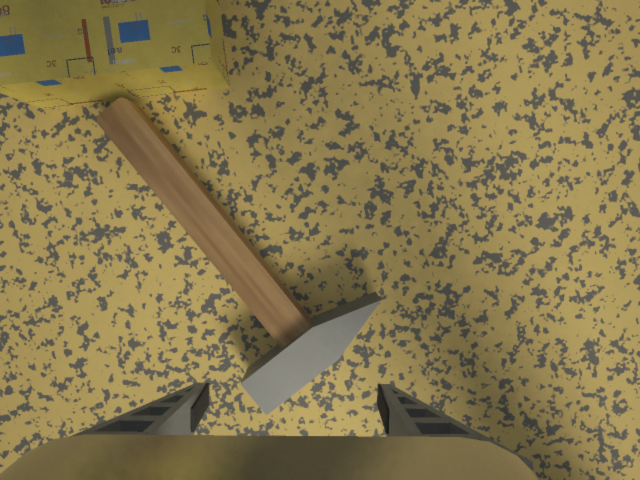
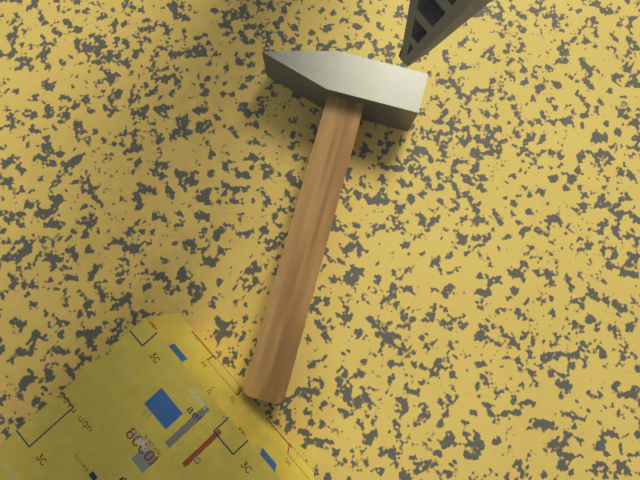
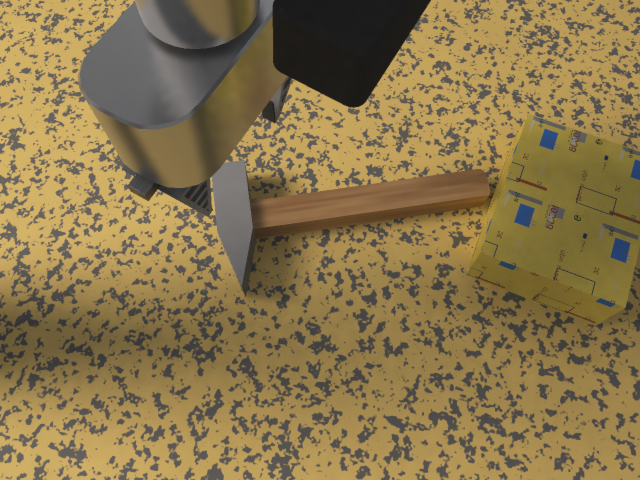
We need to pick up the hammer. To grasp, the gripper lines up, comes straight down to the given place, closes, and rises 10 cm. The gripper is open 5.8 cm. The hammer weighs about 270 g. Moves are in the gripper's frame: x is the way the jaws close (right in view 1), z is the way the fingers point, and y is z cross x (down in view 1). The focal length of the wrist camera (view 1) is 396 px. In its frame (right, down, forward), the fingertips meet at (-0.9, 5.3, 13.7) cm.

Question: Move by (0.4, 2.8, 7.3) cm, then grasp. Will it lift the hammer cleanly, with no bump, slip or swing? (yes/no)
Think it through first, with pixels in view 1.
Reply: Open fingertips: (253, 382) and (362, 382)
Their height above the table: 1.4 cm
Way in: a finger hits the hammer at (250, 381).
Answer: no
